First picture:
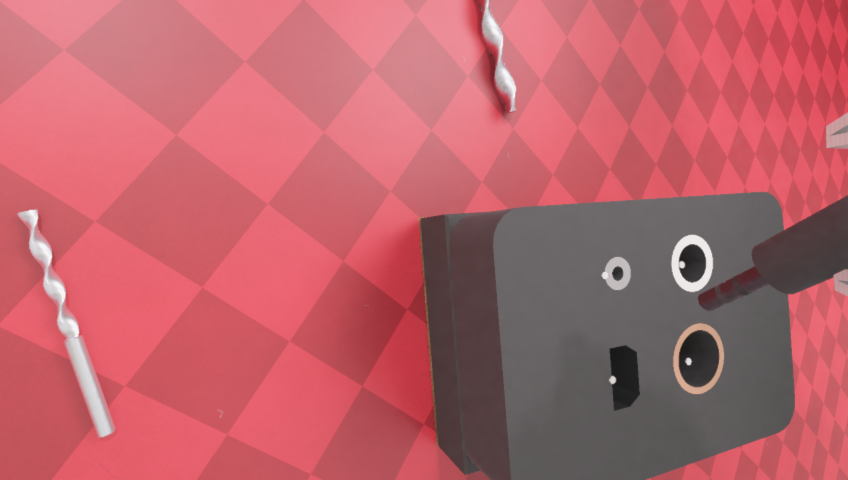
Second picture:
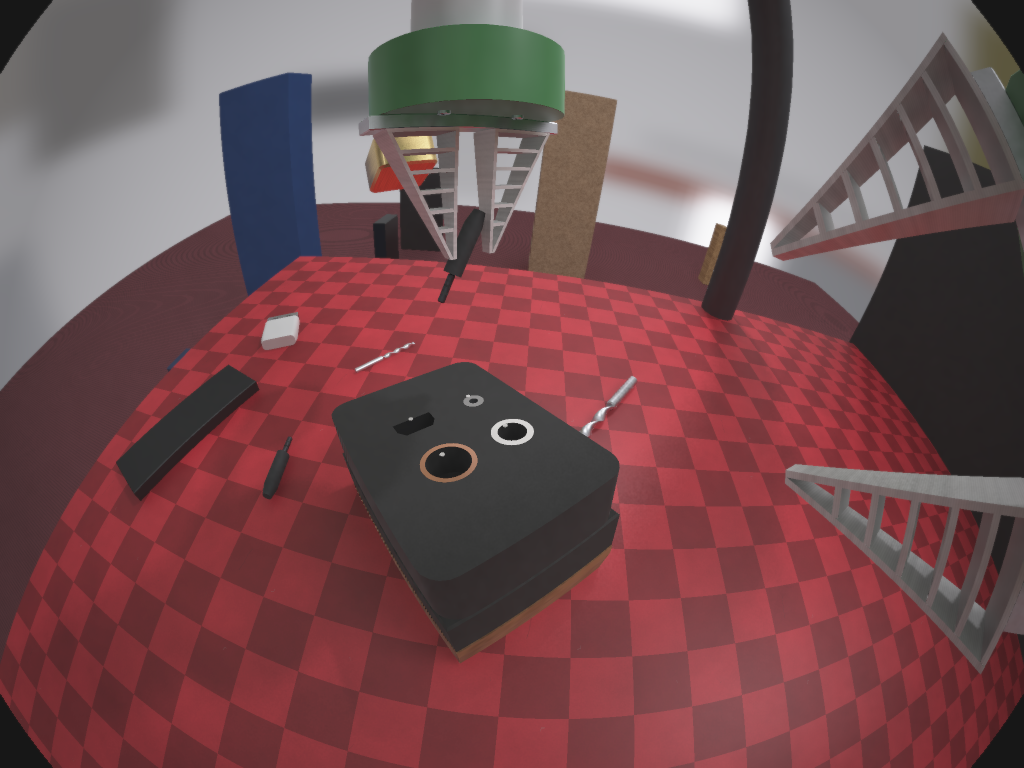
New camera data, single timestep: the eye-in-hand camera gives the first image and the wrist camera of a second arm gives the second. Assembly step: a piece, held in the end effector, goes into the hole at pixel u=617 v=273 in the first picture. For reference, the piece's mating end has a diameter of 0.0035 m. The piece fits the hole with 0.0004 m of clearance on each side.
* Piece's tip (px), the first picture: (704, 303)
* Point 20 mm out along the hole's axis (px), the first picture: (678, 278)
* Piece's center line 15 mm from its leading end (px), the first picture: (781, 265)
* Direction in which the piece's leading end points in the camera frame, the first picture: [-0.30, 0.51, 0.81]
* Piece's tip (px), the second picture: (440, 302)
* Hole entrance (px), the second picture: (473, 400)
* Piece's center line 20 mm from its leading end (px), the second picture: (457, 262)
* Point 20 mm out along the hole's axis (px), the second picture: (469, 362)
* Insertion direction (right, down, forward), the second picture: [0.03, 0.86, 0.50]
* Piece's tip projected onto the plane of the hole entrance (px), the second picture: (450, 383)
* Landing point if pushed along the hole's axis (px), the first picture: (556, 284)
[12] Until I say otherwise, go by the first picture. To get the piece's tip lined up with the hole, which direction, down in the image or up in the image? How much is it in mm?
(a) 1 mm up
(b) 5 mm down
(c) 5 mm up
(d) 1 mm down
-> c
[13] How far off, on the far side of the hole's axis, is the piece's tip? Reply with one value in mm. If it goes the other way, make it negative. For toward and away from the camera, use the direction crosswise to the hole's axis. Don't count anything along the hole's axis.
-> -21
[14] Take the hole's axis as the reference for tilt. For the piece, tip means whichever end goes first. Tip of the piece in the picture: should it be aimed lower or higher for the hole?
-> higher
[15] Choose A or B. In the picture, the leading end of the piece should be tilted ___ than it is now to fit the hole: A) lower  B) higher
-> B
